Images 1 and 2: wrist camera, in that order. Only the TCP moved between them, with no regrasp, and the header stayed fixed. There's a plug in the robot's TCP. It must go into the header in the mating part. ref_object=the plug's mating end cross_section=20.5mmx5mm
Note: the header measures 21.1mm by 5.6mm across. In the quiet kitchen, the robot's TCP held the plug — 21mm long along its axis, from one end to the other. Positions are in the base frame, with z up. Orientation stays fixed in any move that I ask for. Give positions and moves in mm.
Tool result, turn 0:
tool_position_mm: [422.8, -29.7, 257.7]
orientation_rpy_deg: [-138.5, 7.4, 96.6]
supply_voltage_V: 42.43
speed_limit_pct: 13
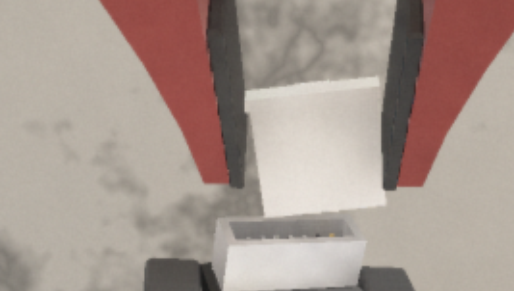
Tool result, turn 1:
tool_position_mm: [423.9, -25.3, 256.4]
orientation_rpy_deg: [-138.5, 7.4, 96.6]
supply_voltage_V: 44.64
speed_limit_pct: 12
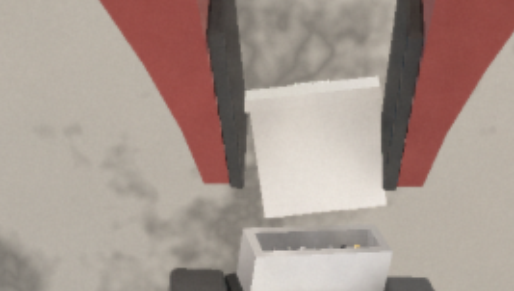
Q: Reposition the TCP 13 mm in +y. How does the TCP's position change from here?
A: [0.0, 13.0, 0.0]
